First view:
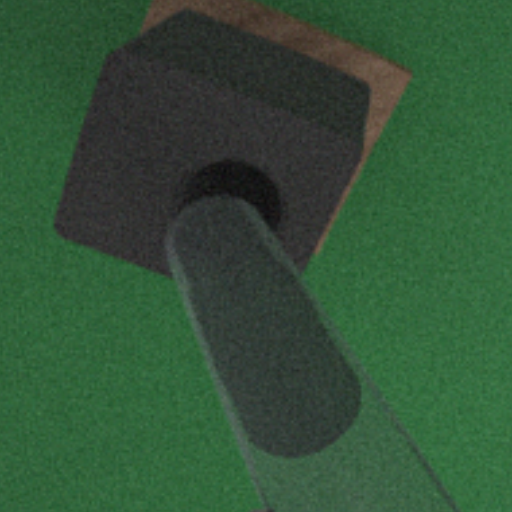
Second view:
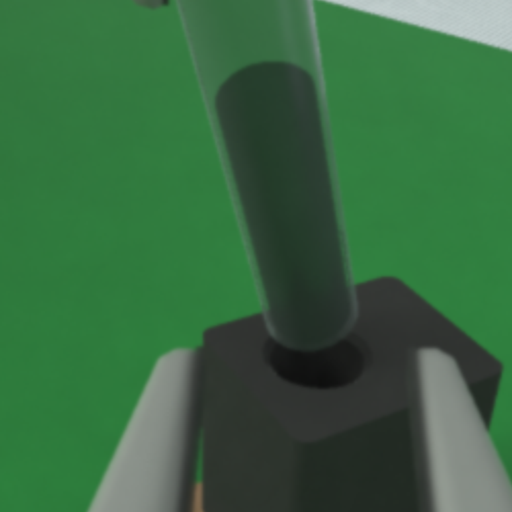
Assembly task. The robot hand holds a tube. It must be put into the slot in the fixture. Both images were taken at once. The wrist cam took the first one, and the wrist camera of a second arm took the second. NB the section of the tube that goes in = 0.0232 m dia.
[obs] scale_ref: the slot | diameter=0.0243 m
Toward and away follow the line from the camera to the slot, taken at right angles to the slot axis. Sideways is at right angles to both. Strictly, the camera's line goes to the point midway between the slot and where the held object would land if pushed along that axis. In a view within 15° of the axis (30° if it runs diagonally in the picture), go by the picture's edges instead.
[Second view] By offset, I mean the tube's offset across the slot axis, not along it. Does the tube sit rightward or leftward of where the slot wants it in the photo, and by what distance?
Leftward, 2.4 mm
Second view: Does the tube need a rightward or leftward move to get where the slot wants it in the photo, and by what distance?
Rightward, 2.4 mm
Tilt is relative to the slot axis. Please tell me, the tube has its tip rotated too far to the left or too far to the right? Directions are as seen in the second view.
Too far to the right.
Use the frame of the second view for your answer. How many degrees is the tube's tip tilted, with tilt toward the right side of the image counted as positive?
10°
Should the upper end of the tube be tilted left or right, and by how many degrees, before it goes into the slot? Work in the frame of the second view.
Right, 10 degrees
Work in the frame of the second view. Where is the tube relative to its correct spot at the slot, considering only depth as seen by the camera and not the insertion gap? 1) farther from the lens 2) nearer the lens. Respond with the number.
1
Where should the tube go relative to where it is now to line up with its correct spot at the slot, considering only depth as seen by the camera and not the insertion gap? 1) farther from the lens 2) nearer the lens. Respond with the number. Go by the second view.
2
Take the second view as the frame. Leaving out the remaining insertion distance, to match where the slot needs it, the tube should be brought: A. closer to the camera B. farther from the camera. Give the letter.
A
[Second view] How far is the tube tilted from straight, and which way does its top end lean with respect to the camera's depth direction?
20 degrees, top end toward the camera
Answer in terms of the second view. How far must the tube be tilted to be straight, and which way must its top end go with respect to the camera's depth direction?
20 degrees, top end away from the camera
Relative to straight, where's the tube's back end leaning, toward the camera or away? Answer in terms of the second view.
It's leaning toward the camera.
